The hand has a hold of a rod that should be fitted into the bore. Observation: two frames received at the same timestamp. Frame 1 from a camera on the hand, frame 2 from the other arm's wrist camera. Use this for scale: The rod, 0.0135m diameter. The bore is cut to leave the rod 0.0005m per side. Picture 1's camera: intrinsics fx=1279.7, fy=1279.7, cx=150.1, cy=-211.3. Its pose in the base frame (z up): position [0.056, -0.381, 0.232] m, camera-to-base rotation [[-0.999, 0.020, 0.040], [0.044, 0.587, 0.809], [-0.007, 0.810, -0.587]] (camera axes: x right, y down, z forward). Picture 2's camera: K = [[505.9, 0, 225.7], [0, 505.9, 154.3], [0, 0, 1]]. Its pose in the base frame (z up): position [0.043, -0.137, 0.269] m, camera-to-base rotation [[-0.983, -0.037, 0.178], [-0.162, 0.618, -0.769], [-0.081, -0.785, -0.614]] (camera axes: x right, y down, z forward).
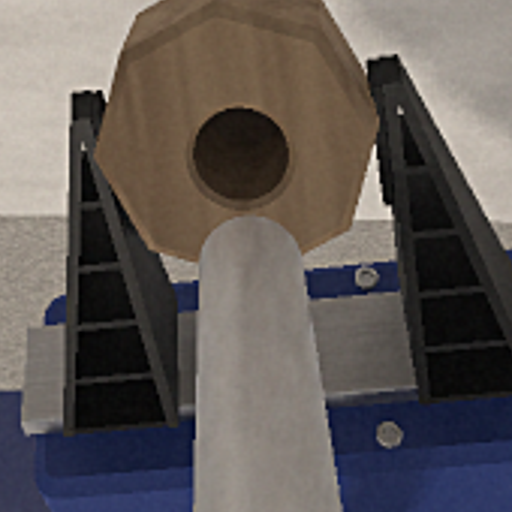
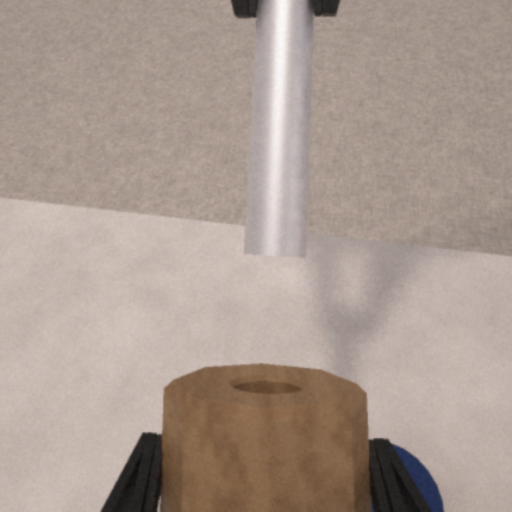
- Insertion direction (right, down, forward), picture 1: [0.10, -0.08, 0.99]
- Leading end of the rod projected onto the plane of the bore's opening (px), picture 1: (254, 186)
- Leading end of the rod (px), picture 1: (250, 265)
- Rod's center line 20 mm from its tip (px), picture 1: (256, 343)
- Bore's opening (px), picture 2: (267, 383)
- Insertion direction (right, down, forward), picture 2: [-0.01, 0.98, -0.20]
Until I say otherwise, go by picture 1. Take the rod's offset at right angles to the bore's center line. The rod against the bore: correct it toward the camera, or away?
toward the camera
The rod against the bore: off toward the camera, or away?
away
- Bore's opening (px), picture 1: (240, 156)
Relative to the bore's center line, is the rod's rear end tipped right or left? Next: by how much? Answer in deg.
3° right
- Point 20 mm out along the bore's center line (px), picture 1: (236, 210)
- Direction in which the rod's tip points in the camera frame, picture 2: [-0.06, 0.98, -0.19]
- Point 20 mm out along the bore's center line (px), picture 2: (267, 287)
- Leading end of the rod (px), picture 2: (274, 255)
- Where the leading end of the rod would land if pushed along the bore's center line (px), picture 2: (276, 389)
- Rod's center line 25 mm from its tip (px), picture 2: (279, 142)
